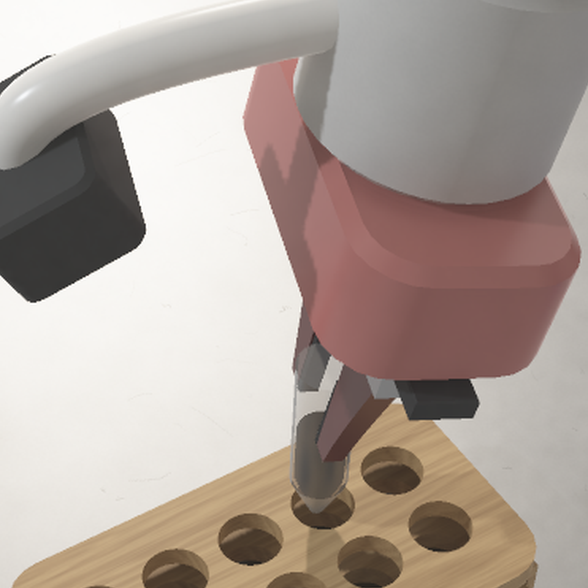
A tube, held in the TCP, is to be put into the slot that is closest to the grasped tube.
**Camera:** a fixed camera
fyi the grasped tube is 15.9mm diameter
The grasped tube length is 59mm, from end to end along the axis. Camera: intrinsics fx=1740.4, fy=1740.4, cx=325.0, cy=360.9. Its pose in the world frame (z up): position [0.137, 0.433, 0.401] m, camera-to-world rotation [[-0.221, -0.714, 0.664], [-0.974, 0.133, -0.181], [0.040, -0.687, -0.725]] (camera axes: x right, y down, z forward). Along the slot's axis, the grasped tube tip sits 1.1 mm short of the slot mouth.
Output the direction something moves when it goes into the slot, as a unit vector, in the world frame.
[0.00, 0.00, -1.00]
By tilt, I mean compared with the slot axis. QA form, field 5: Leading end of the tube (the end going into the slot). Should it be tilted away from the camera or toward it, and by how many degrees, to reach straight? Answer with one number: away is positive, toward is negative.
-2°
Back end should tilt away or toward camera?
away
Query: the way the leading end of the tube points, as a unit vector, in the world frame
[0.04, 0.00, -1.00]
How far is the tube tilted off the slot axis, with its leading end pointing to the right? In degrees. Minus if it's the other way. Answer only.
-1
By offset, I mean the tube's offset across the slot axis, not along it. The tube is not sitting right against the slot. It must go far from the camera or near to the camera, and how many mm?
Far from the camera, by 2 mm.
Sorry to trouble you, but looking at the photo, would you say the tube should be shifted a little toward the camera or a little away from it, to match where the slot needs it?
away
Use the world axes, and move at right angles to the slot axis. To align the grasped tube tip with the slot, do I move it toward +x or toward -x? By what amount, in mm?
+x, 2 mm
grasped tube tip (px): (316, 507)
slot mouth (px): (322, 504)
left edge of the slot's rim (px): (290, 502)
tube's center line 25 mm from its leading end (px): (320, 450)
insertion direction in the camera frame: [-0.04, 0.69, 0.73]
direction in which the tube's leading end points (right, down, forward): [-0.05, 0.66, 0.75]
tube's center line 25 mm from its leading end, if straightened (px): (319, 447)
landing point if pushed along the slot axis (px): (316, 509)
